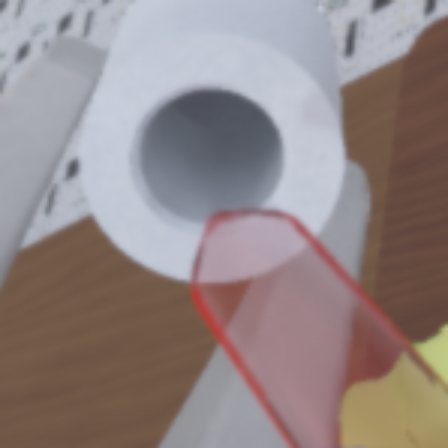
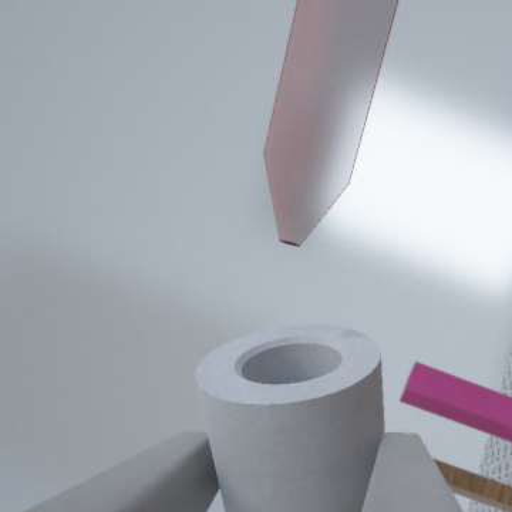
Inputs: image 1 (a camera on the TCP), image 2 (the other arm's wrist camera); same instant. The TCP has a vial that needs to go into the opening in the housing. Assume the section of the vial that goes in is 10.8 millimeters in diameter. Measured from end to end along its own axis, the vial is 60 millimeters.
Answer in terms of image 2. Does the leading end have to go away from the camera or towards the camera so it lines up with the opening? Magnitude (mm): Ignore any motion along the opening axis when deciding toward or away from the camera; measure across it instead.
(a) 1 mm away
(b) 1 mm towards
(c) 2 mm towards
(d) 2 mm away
b
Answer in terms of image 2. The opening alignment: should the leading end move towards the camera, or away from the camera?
towards
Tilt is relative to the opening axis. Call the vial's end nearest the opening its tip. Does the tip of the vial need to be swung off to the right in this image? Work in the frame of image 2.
Yes.
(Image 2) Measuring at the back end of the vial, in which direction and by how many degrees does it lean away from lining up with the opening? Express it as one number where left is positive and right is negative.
-20°
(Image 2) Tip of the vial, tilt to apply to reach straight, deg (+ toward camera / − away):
-2°
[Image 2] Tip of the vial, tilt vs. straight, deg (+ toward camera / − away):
2°
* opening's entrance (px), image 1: [211, 160]
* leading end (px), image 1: [220, 225]
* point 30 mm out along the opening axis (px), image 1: [191, 303]
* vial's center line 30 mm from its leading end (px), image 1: [348, 392]
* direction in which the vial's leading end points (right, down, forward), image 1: [-0.37, -0.22, 0.90]
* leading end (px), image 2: [289, 243]
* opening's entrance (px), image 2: [292, 357]
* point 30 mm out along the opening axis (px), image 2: [262, 128]
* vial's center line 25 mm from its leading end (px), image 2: [339, 40]
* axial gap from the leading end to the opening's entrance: 16 mm
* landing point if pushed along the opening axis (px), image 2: [303, 354]
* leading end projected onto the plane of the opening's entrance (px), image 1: [228, 156]
